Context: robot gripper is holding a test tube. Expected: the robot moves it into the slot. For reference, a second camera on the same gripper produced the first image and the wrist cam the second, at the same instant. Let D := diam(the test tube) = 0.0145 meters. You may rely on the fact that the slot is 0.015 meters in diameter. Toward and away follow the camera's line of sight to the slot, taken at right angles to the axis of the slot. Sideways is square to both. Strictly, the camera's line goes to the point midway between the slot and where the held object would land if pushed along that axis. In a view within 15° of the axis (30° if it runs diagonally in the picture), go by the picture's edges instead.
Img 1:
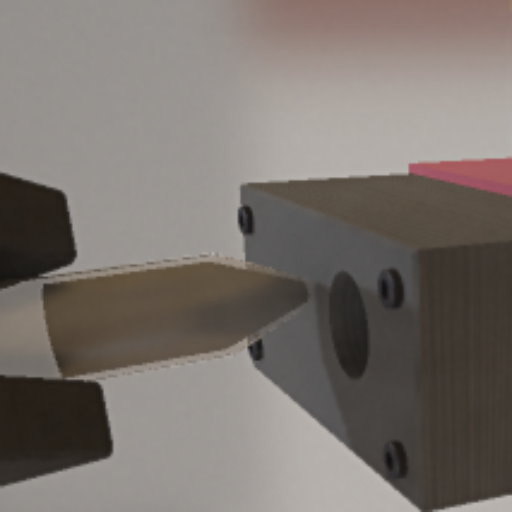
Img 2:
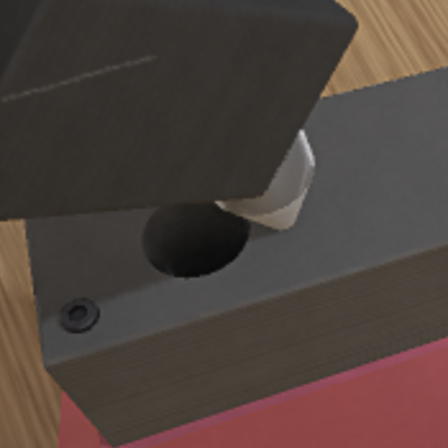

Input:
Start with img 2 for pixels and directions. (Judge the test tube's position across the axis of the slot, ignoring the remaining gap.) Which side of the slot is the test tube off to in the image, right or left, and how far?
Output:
Right, 12 mm
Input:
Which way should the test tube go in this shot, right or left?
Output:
It should go left.
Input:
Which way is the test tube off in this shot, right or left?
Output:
It's off to the right.
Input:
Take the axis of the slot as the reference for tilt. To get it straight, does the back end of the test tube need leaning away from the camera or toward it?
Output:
Toward the camera
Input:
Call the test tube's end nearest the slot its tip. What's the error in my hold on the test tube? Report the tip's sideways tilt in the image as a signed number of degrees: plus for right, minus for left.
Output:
3°
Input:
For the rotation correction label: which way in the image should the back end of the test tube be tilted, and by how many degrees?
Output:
Right, 3°
